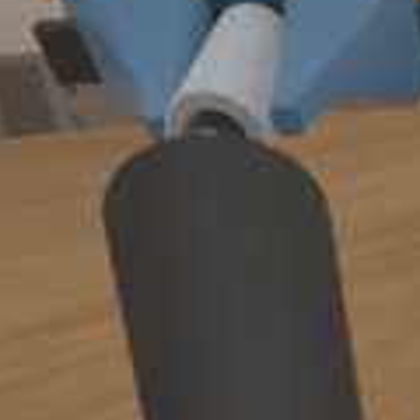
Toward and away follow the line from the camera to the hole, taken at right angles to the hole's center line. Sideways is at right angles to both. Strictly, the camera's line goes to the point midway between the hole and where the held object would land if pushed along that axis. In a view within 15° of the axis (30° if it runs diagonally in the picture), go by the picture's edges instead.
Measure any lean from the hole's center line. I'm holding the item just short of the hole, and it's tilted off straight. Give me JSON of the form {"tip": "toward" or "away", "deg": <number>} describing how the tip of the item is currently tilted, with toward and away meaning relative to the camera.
{"tip": "toward", "deg": 4.0}
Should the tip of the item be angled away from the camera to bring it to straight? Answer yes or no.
yes
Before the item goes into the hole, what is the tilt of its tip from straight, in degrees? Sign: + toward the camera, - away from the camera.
+4.0°
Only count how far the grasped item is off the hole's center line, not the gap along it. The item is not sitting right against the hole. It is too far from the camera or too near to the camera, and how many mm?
Too far from the camera, by 1.4 mm.
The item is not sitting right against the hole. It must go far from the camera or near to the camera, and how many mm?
Near to the camera, by 1.4 mm.
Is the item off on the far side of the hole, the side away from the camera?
Yes
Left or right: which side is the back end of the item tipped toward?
Right
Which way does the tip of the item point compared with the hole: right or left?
Left
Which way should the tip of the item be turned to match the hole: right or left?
Right
